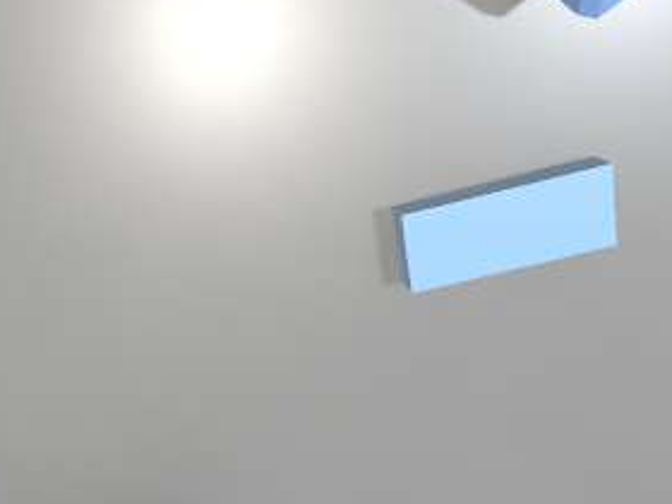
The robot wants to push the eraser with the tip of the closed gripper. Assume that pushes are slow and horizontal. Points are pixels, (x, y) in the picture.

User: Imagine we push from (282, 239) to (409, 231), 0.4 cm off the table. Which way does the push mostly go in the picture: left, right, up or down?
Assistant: right

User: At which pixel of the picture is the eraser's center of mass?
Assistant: (502, 225)

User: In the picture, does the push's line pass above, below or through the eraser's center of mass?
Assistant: Through it

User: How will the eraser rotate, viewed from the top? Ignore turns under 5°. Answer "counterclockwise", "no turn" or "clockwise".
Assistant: no turn
